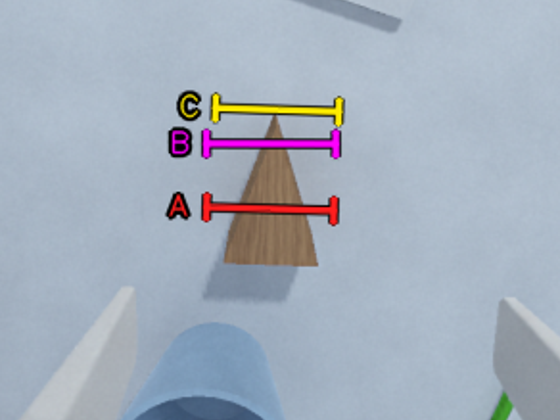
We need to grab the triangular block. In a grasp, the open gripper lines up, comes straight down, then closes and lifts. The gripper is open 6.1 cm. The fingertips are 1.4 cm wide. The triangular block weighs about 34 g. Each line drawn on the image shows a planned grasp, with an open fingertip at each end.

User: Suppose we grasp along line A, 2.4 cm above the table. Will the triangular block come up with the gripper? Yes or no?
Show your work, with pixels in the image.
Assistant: Open fingertips: [206, 207] and [333, 210]
Way in: clear.
The fingers overlap it by 1.6 cm from their tips.
Width at the pads: 3.3 cm
Once gripped, the pads press on it about 20° from head-on.
Weight: about 34 g
Center of mass: [272, 205], 0.1 cm horizontally from the middle of where it's gripped
The pads can hold that.
Answer: Yes
